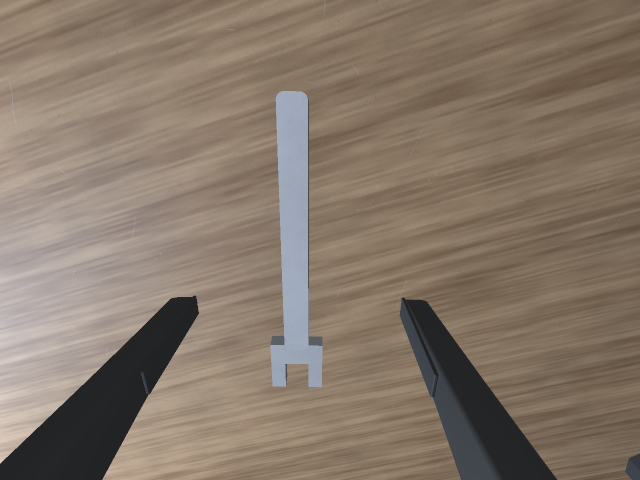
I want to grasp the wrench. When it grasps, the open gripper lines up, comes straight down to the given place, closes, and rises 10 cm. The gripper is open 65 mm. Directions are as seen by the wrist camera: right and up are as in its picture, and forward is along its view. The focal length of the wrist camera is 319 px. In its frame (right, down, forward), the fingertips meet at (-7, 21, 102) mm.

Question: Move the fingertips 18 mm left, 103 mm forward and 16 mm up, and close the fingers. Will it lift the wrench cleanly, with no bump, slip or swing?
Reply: Yes.
